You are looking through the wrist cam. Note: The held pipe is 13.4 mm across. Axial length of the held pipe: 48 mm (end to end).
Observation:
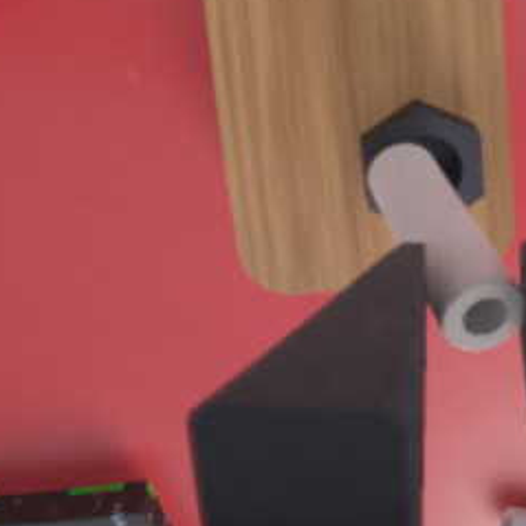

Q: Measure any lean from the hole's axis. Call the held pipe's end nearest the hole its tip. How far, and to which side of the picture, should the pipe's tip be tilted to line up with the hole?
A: 6.4° to the right
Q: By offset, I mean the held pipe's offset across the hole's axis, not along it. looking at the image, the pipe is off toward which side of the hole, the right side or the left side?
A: the left side
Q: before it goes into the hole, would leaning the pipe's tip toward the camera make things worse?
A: yes
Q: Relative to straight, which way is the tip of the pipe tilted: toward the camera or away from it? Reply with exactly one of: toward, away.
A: toward
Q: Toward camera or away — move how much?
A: 1.4 mm away from the camera.
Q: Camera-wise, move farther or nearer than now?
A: Farther
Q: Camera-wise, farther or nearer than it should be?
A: Nearer
